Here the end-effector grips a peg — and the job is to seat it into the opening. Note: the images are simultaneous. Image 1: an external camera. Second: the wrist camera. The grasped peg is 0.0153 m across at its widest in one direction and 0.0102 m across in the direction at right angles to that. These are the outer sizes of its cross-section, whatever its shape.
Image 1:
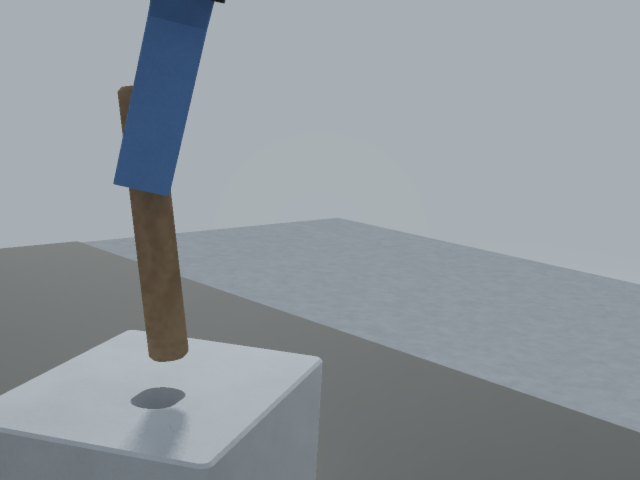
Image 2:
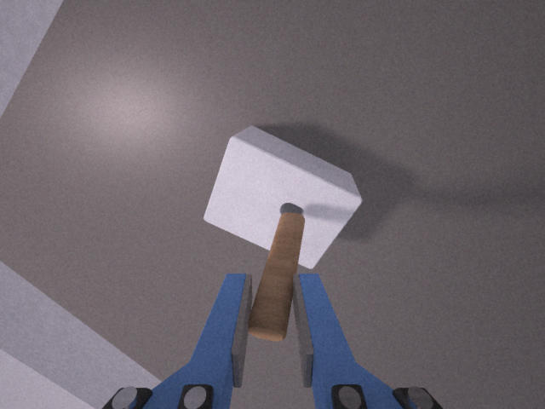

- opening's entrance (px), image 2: (292, 212)
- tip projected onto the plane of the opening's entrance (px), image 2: (294, 209)
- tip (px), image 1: (169, 355)
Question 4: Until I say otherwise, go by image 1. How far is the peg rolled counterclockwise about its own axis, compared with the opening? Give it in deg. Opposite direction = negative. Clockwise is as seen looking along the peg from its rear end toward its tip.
25
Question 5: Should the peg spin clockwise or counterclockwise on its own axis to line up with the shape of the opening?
clockwise
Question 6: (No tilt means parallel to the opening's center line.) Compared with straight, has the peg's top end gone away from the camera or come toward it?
Away
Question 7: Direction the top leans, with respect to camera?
Away from the camera.
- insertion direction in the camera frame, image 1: [-0.06, 0.98, 0.18]
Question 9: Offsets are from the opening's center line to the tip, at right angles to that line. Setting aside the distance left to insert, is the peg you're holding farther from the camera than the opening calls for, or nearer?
Nearer
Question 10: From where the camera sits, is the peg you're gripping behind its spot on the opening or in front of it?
In front
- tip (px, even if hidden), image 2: (292, 218)
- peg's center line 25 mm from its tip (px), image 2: (285, 247)
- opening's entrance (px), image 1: (158, 397)
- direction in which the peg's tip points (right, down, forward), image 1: [0.09, 0.99, 0.14]
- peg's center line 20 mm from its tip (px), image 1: (160, 280)
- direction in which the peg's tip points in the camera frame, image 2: [0.22, -0.56, 0.80]
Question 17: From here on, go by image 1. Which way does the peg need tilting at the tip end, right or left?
Left
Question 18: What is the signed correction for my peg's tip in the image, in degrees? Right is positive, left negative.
-8°
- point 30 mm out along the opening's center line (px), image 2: (287, 238)
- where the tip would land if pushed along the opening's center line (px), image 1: (168, 399)
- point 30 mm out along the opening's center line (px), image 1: (161, 287)
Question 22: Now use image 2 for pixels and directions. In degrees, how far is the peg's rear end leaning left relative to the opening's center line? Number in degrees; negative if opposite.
2
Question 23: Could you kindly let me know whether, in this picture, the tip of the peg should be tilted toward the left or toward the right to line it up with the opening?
The tip should be tilted toward the left.
